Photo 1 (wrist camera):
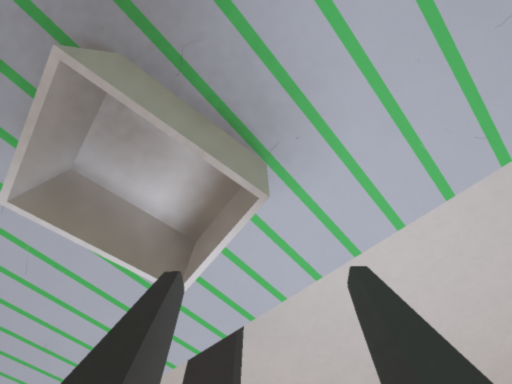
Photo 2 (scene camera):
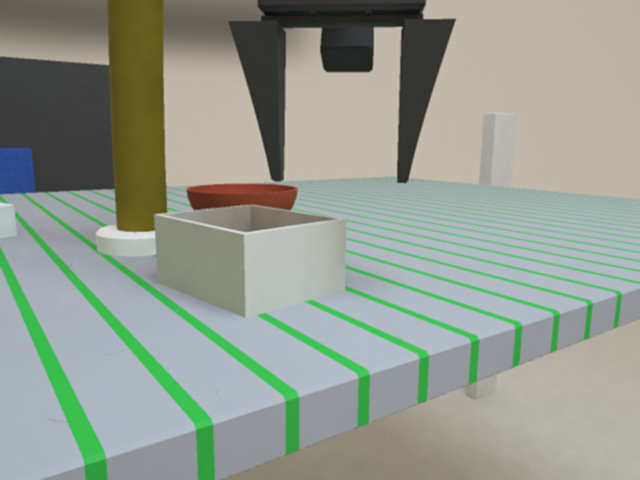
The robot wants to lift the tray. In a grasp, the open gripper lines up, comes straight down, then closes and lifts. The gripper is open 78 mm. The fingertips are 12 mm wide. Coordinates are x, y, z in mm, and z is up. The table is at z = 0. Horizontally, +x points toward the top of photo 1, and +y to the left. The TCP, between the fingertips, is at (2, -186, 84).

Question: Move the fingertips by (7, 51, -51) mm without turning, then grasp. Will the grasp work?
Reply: No.

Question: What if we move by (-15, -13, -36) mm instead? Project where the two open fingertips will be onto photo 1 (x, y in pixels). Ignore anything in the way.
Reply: (222, 254) and (346, 251)

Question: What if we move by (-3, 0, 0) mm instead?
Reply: (183, 284) and (347, 280)

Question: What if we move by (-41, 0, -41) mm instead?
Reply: (206, 279) and (318, 276)

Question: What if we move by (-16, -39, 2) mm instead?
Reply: (265, 307) and (425, 304)
